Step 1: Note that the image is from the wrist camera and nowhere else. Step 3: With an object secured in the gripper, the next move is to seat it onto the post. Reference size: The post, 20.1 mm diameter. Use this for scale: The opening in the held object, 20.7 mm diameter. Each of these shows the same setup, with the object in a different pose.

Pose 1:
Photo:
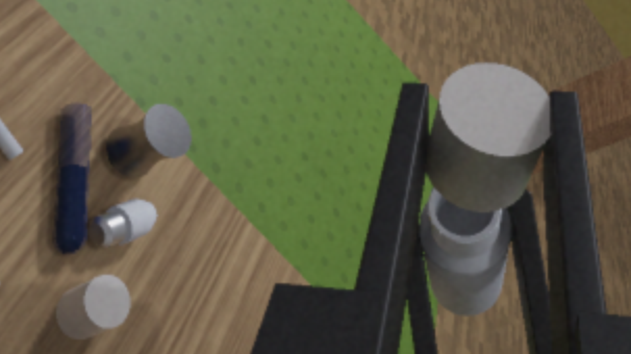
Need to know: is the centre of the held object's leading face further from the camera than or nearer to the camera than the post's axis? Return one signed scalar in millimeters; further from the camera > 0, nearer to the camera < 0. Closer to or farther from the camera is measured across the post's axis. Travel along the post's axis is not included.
1
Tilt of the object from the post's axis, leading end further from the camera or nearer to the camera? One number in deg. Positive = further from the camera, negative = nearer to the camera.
-14
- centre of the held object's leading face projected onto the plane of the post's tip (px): (475, 204)

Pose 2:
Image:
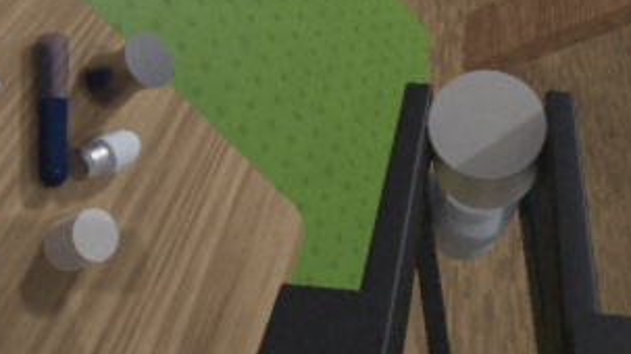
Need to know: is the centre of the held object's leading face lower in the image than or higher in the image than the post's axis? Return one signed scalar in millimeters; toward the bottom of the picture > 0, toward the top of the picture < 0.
0
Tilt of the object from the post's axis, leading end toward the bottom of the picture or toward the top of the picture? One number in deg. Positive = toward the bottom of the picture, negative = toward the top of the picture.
8
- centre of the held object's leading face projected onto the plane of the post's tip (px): (478, 177)

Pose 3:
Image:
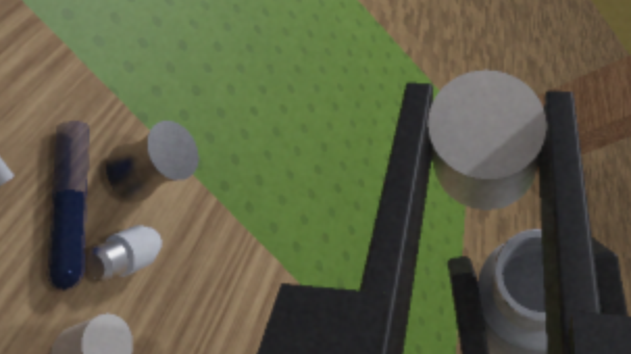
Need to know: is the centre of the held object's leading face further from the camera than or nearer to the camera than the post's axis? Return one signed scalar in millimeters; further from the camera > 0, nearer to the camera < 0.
23
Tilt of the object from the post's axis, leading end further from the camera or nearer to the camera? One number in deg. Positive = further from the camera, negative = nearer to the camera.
0
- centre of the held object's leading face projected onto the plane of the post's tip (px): (484, 161)
